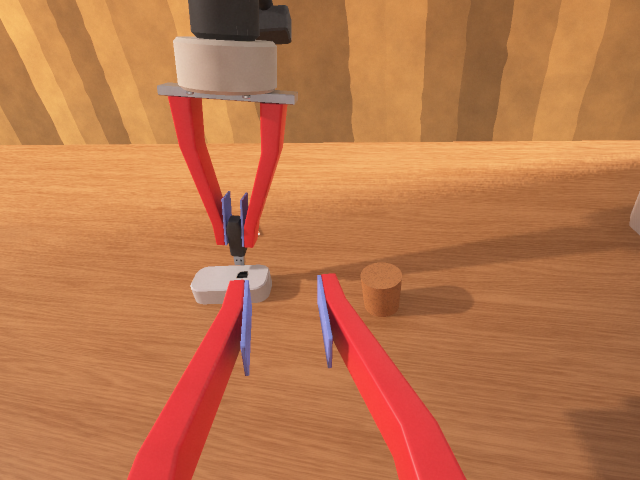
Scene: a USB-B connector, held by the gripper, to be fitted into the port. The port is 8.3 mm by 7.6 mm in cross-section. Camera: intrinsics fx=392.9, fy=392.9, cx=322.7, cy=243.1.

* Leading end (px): [240, 262]
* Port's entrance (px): [242, 274]
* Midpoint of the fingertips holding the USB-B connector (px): [237, 241]
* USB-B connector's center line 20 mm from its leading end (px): [238, 243]
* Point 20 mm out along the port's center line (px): [237, 254]
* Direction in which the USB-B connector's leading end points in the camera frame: [-0.03, 0.74, 0.67]
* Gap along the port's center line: 5.8 mm
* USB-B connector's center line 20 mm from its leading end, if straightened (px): [235, 242]
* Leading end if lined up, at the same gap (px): [241, 269]
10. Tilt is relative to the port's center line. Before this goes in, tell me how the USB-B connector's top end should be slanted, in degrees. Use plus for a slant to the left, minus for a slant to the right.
+5°
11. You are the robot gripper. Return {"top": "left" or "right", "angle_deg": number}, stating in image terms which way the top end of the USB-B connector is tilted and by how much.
{"top": "right", "angle_deg": 5}
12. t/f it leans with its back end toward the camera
true
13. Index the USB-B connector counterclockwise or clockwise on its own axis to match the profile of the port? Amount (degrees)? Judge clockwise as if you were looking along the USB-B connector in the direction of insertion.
Can't tell exactly from this view: somewhere between 31 degrees clockwise and 8 degrees counterclockwise. I'd look again from closer, or from another side.
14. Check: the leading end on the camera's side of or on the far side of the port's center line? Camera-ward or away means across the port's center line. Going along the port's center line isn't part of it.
Far side
